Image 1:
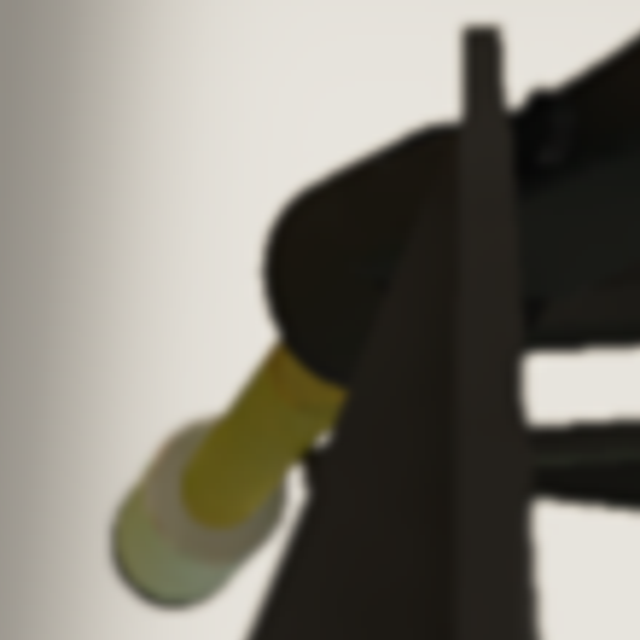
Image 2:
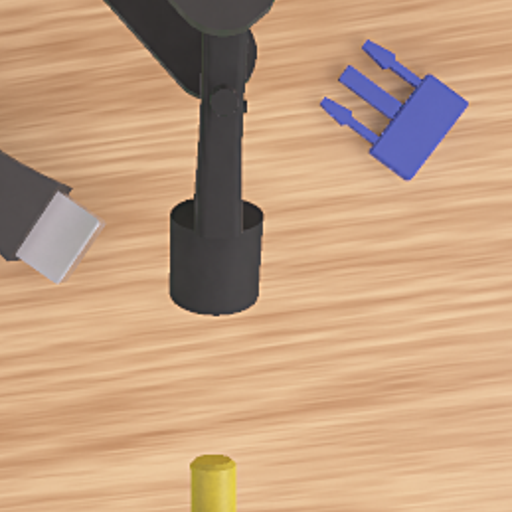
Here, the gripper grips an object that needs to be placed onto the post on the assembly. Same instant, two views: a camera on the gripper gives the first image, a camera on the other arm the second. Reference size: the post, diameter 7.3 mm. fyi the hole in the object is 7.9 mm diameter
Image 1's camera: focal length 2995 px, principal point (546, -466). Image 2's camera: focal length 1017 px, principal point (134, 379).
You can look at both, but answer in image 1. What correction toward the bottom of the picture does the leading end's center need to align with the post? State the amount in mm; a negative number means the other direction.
0.3
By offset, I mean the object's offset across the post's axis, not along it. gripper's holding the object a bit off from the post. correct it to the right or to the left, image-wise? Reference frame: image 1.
to the right
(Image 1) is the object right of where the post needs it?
no
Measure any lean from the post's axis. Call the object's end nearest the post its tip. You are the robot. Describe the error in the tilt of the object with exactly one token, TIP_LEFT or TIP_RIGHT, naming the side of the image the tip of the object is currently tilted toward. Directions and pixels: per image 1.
TIP_LEFT
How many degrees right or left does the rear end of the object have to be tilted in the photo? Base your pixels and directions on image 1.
20° left.
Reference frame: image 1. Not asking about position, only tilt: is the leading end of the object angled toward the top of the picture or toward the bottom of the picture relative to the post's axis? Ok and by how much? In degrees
down, 2°
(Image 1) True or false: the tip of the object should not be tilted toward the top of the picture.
False
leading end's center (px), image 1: (355, 282)
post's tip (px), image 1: (321, 363)
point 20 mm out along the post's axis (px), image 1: (366, 307)
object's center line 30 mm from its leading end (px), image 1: (613, 165)
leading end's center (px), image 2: (213, 295)
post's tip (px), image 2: (213, 459)
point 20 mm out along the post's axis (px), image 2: (212, 335)
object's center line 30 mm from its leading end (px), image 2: (221, 103)
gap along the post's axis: 26.1 mm
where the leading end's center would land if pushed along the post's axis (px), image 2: (214, 456)
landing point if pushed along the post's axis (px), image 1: (297, 357)
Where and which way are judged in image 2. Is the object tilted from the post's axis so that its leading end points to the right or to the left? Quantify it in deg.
left, 2°
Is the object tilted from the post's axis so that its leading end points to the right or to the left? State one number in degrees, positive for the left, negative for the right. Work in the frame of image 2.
2
